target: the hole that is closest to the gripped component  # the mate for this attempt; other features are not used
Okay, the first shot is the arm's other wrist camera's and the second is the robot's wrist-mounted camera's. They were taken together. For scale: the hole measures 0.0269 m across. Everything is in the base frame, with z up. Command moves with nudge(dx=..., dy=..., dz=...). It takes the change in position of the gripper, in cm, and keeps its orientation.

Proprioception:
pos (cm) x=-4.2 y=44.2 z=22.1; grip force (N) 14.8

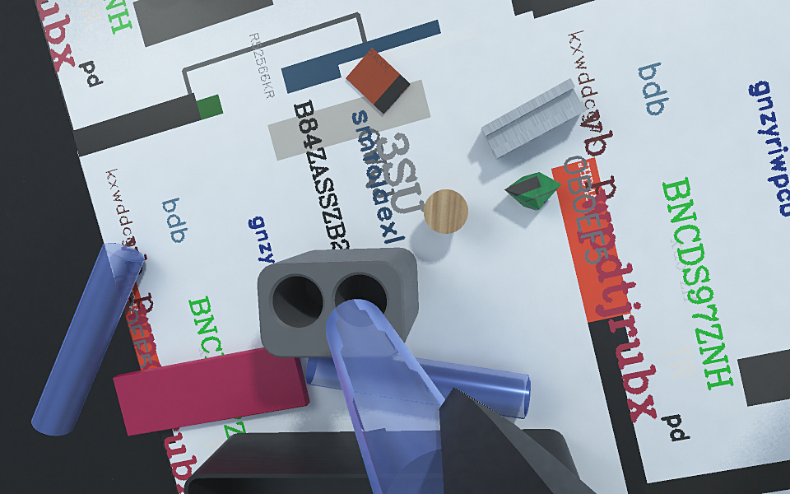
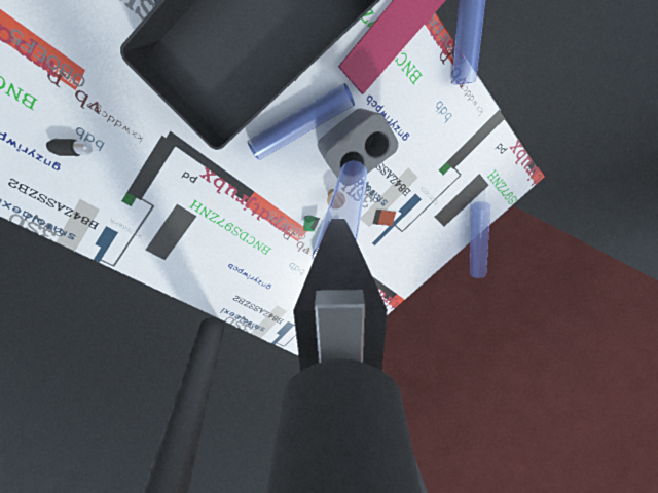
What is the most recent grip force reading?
14.8 N
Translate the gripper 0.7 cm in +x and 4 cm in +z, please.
nudge(dx=0.7, dy=0.0, dz=4.0)
